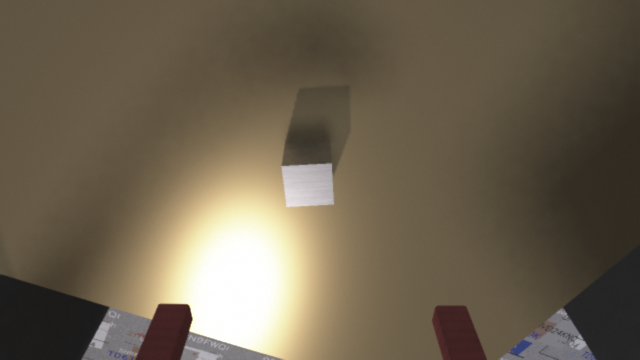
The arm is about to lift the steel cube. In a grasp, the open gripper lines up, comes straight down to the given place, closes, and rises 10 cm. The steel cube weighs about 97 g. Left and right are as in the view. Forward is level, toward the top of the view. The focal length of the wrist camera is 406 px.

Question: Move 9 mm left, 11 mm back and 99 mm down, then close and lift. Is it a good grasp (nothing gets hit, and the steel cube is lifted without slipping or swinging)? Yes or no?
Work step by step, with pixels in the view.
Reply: Open fingertips: (227, 171) and (365, 172)
Their height above the table: 5 mm
Way in: clear.
The fingers overlap it by 18 mm from their tips.
Width at the pads: 23 mm
Once gripped, the pads press on it head-on.
Weight: about 97 g
Center of mass: (308, 173), 3 mm horizontally from the middle of where it's gripped
The pads can hold that.
Answer: Yes

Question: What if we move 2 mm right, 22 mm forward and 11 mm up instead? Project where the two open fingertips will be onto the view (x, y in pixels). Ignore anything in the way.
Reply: (174, 288) and (466, 290)
